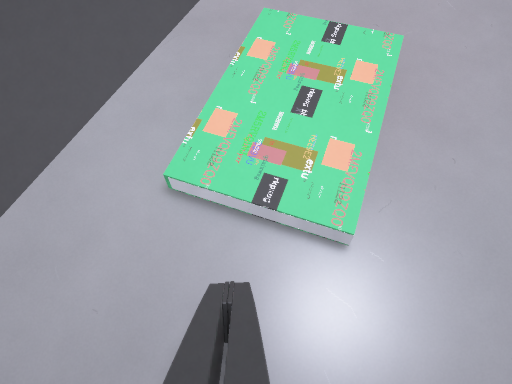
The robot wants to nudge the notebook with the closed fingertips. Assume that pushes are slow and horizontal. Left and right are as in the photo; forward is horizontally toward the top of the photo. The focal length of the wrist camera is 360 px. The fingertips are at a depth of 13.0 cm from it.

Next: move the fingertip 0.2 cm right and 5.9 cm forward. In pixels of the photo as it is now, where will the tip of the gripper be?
[240, 165]

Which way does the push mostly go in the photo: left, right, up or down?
up

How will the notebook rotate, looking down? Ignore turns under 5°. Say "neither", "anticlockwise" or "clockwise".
clockwise
